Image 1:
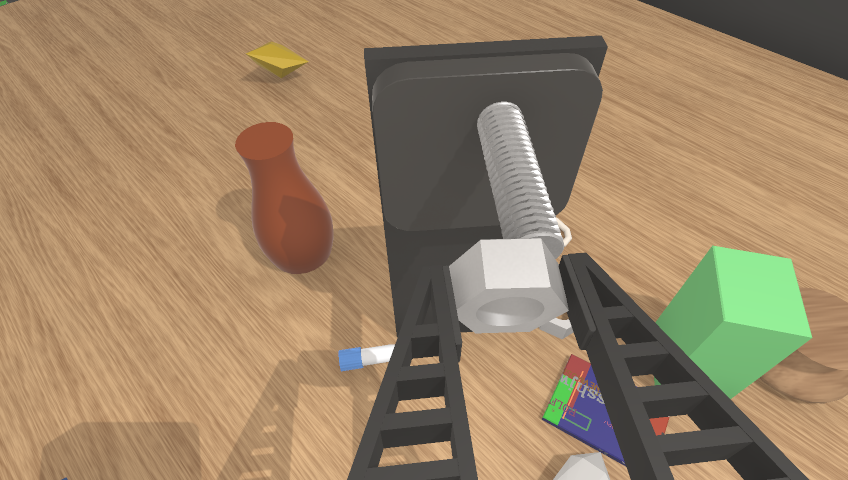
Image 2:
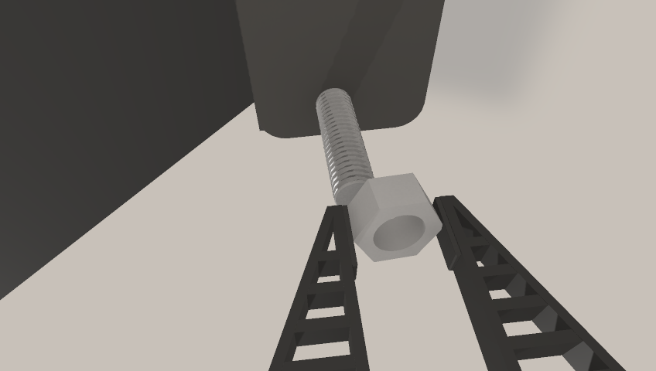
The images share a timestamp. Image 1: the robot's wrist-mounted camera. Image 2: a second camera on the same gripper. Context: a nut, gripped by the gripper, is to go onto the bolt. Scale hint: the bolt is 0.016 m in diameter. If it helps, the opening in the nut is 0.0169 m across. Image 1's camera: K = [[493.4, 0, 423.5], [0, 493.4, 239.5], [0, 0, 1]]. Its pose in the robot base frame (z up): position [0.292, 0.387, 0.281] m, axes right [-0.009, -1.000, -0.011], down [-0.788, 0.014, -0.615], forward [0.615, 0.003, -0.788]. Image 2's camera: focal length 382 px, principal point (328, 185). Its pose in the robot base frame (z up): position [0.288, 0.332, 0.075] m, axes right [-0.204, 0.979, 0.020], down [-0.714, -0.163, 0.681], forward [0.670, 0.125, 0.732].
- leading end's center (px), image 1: (503, 265)
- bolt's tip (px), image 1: (536, 252)
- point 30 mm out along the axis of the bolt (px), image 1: (564, 355)
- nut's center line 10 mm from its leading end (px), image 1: (508, 299)
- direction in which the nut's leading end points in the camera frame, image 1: [-0.03, -0.83, 0.55]
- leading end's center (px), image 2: (386, 203)
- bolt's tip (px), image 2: (356, 197)
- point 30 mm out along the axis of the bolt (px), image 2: (375, 274)
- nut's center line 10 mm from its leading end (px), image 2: (395, 225)
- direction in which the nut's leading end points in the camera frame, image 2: [-0.18, -0.66, 0.73]
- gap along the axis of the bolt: 4 mm
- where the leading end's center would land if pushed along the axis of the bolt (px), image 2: (384, 195)
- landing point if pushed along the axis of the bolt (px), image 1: (500, 253)
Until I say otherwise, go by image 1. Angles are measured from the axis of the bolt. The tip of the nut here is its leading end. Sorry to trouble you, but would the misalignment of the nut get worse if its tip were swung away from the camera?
No
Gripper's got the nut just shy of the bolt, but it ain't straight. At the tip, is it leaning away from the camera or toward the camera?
Toward
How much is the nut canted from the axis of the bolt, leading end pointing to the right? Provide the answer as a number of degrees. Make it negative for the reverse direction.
4
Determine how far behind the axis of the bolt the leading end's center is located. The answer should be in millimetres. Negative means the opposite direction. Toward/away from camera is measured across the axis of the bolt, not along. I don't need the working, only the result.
-3
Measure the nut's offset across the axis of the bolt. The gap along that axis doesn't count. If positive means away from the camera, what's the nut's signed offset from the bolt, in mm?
-3 mm
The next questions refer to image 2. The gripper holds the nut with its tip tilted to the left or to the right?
The tip is tilted to the left.
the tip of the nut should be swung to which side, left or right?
right
